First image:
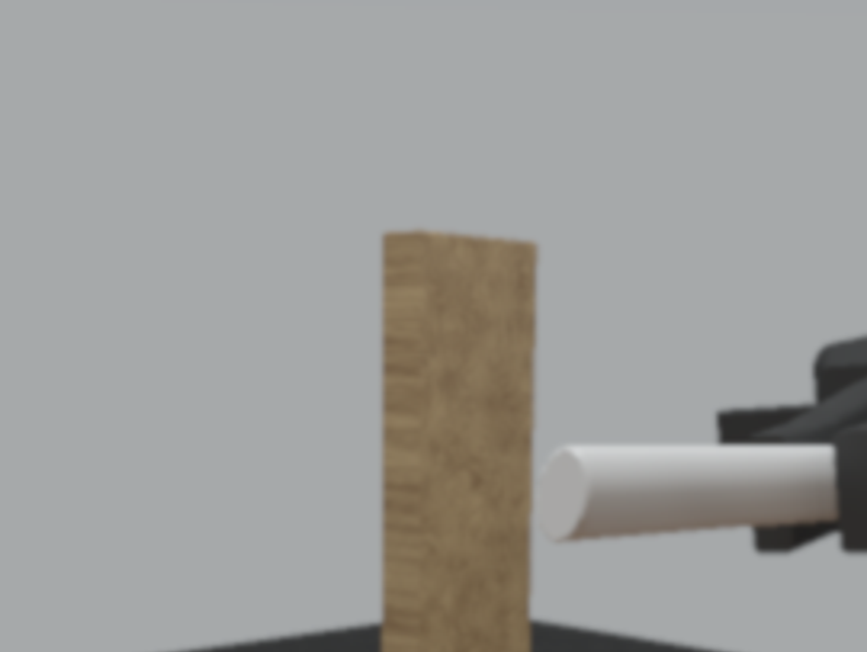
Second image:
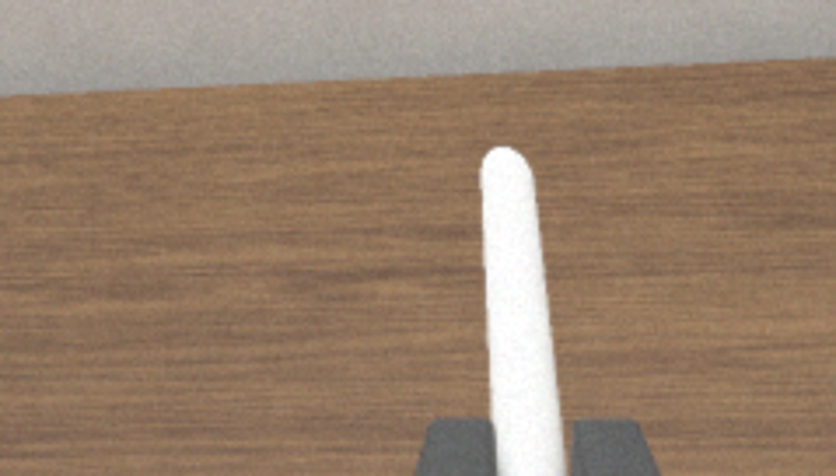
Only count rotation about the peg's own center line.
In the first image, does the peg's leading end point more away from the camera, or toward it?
Toward

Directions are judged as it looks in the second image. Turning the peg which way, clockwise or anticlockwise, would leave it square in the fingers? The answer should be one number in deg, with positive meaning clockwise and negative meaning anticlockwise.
16.0

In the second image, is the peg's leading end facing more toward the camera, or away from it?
Away
